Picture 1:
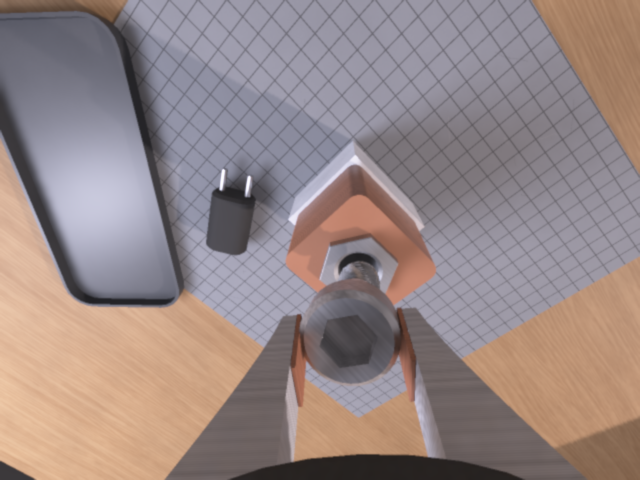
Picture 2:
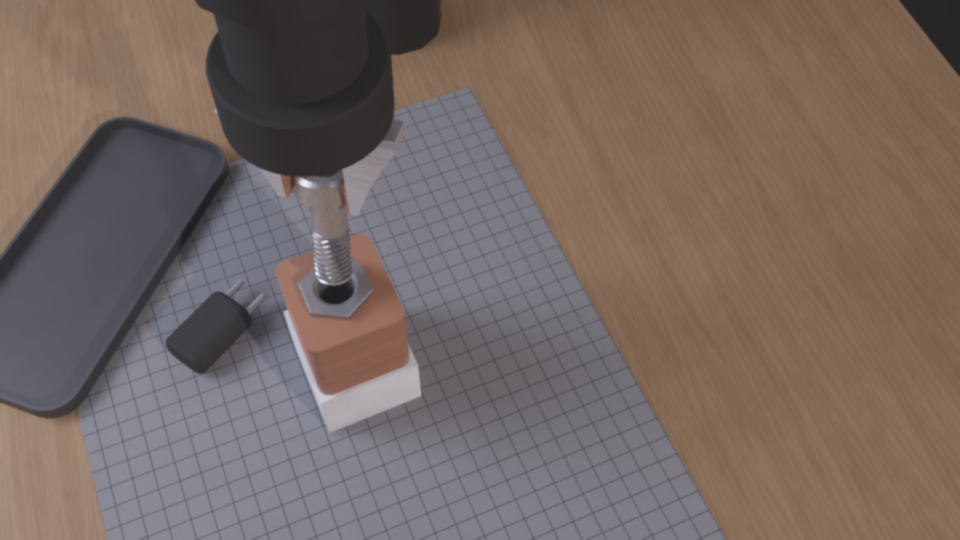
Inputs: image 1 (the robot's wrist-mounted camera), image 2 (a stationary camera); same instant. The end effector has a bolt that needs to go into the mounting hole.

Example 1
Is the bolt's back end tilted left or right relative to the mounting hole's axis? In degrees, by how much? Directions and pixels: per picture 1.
4° left
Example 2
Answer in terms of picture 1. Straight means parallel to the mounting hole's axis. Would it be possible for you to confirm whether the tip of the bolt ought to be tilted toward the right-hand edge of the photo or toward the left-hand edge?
It ought to be tilted toward the left-hand edge.
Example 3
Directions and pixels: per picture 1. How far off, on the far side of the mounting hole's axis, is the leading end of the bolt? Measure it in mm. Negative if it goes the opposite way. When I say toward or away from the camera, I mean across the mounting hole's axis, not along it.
-1
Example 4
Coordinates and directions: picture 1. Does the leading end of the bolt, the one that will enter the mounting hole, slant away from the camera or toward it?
away
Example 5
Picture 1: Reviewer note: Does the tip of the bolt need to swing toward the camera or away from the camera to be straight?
The tip needs to swing 19° toward the camera.
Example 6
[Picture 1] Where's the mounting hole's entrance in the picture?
(358, 272)
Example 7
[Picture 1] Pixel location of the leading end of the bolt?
(359, 280)
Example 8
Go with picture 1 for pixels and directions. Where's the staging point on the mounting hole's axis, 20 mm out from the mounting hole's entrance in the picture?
(360, 295)
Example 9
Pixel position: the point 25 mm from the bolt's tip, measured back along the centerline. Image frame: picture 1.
(356, 296)
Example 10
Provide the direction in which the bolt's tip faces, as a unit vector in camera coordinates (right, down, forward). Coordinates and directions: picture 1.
[0.16, -0.15, 0.97]
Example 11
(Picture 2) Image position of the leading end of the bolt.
(334, 274)
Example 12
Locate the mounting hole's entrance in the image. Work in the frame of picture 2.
(335, 286)
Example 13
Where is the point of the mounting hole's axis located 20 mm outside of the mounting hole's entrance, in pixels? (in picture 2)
(331, 266)
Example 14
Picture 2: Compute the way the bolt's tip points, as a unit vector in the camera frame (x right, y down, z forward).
[-0.02, 0.78, 0.63]
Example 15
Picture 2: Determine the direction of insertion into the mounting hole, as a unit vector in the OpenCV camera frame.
[-0.01, 0.53, 0.85]
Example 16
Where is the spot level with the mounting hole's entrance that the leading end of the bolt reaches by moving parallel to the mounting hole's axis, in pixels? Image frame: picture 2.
(336, 284)
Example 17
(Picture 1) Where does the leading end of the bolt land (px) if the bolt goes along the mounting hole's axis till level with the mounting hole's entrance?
(358, 269)
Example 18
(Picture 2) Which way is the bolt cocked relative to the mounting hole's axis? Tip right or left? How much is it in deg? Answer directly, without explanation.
5° left
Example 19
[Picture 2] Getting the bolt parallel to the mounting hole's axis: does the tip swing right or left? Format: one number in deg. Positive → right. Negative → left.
5
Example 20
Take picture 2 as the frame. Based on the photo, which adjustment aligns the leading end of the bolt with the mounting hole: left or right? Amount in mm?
1 mm left
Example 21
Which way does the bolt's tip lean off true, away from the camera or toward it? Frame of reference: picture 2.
Toward
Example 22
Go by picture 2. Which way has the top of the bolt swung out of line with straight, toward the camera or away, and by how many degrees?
Away from the camera, 18°
